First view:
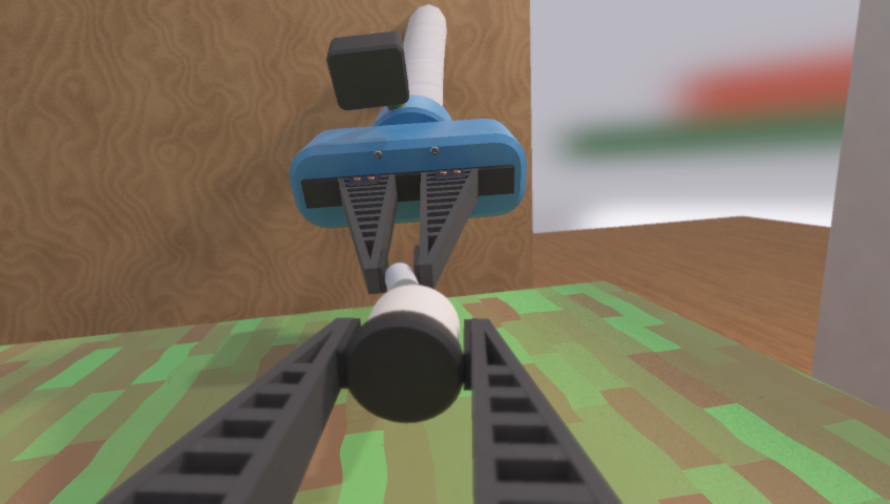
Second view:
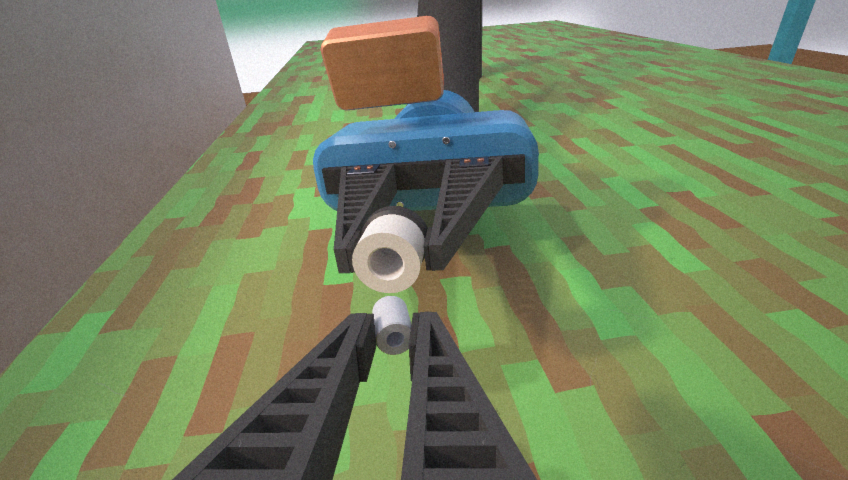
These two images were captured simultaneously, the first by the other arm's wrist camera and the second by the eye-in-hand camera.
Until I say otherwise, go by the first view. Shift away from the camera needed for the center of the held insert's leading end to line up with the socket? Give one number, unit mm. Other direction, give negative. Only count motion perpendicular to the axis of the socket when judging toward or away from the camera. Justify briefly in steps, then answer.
The first view: leading end at (405, 293), socket at (414, 326)
The second view: leading end at (389, 311), socket at (386, 264)
Let g be the gap along the axis, d the offset away from the first view's camera, and s the offset to the right in the first view
s ≈ -5.9 mm
In the first view it looks 10.8 mm out along the axis: 0.48 g - 0.88 d - 0.04 s = 10.8
In the second view it looks 13.7 mm out along the axis: 0.52 g + 0.62 d + 0.59 s = 13.7
Solving: g = 28.7 mm, d = 3.6 mm
Answer: -3.6

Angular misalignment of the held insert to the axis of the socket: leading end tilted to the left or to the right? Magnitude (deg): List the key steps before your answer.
Leading end at (405, 293)
10 mm back along its center line: (401, 281)
If it were straight, that would be at (408, 282)
The difference has a component of 7.6 px to the left
At about 2.64 px/mm, that's 7.6 / 2.64 = 2.9 mm
Its tail end leans asin(2.9 / 10) = 17° that way, so its leading end points to the right
Answer: Right, 17°
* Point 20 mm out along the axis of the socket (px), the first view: (421, 298)
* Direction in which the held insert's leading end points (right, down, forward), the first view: [0.24, 0.35, -0.90]
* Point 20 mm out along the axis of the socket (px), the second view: (374, 292)
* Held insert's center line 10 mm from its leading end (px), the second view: (393, 328)
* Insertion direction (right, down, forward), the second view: [0.11, -0.44, 0.89]
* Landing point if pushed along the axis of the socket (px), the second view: (403, 267)
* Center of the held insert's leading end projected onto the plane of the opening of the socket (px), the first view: (392, 332)
